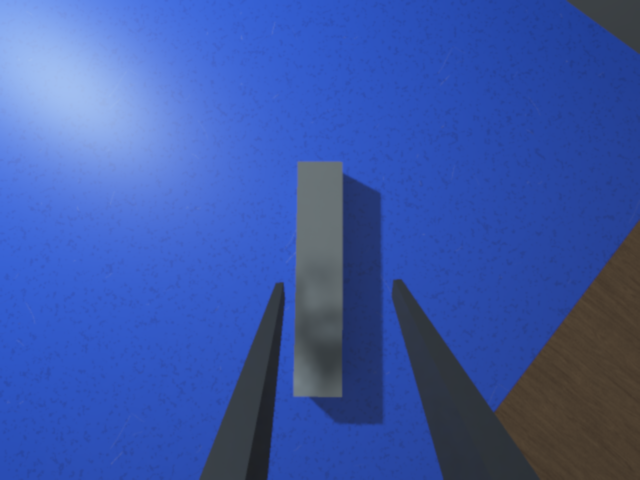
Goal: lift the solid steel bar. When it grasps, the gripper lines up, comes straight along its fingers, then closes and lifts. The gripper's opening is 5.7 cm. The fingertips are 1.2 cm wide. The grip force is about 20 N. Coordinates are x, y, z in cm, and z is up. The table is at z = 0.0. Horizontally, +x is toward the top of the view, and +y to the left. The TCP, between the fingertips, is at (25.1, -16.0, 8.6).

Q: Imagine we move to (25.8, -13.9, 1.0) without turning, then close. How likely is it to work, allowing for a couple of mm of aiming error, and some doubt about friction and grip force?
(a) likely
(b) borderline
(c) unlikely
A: b

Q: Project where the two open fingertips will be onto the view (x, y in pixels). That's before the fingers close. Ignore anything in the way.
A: (268, 275) and (341, 273)

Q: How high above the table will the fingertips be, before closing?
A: 1.0 cm

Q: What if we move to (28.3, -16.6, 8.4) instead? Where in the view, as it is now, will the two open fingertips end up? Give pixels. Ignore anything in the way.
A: (296, 230) and (400, 227)

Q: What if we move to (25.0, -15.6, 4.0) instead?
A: (286, 287) and (370, 285)

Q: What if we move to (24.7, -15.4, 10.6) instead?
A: (266, 300) and (389, 297)
